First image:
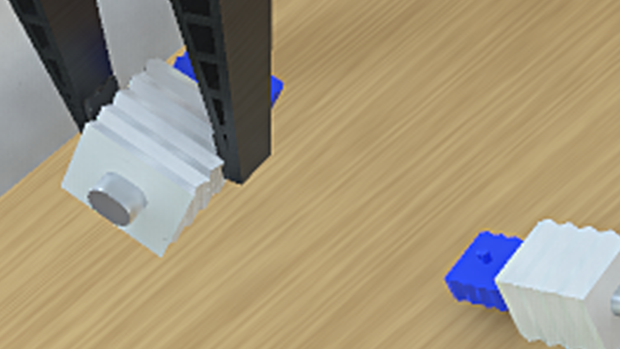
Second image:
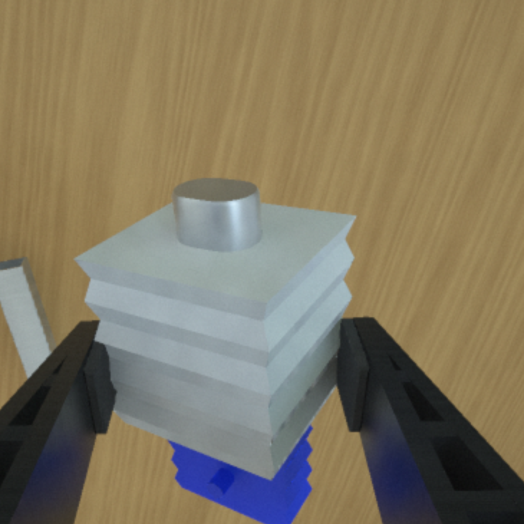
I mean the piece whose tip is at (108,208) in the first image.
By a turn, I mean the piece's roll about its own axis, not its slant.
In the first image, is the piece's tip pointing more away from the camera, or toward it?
Toward
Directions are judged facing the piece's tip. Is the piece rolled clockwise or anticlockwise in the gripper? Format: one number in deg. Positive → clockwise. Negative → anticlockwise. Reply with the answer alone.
31
